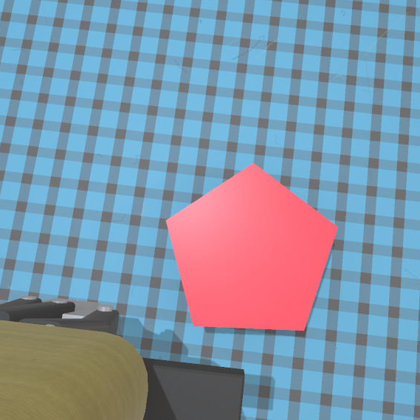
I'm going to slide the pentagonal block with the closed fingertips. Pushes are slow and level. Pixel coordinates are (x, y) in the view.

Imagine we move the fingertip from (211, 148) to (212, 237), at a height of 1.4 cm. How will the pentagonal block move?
It slides, and turns counterclockwise by about 20° (seen from above).

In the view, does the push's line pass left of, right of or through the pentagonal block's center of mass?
Left of it

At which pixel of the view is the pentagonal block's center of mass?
(249, 252)

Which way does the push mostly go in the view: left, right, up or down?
down
